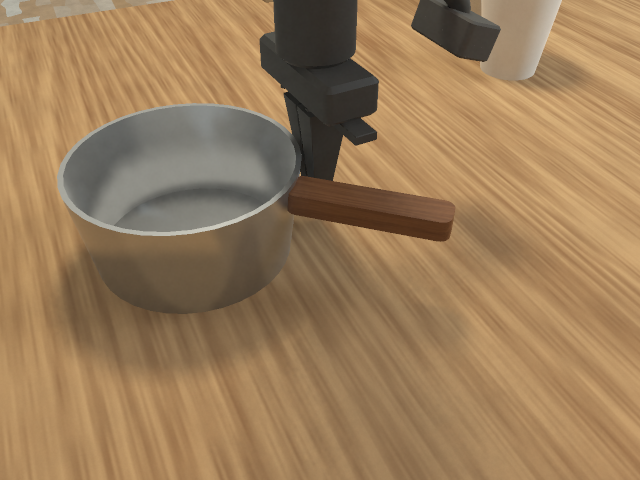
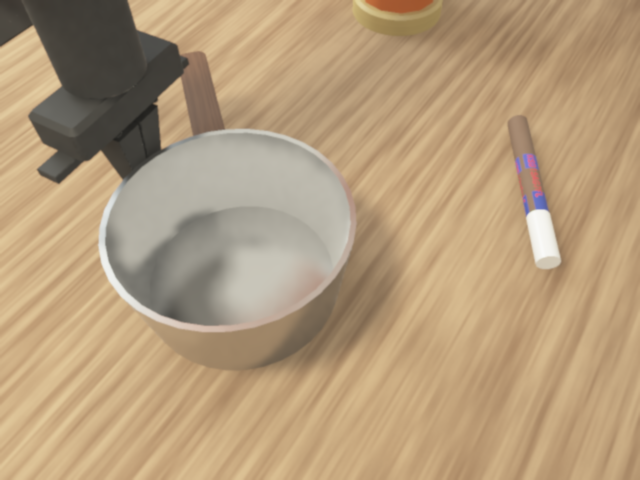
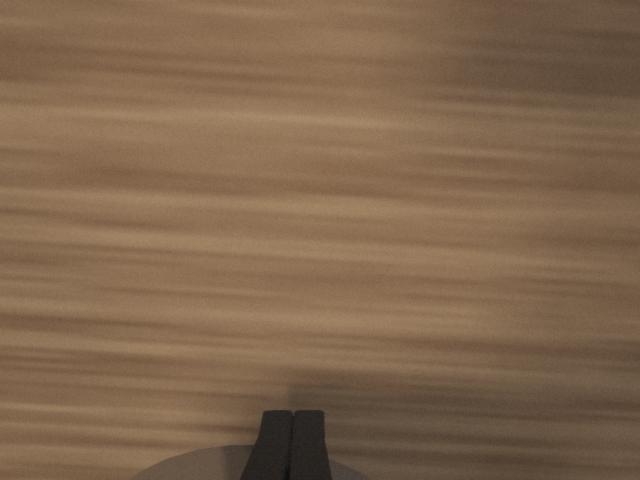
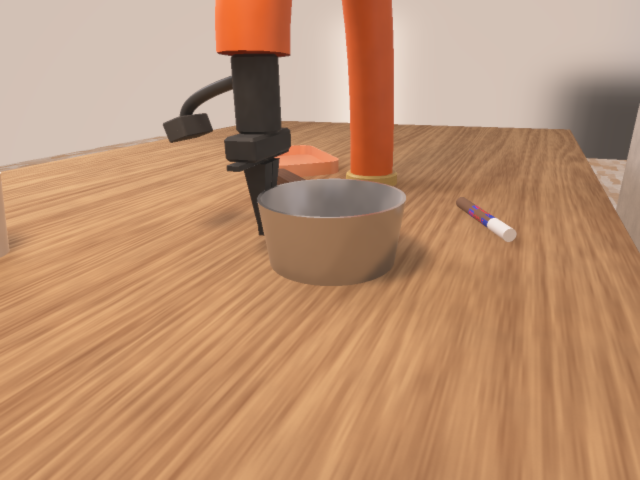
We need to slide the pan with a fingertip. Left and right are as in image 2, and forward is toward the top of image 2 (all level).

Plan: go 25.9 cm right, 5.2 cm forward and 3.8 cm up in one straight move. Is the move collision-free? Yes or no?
No
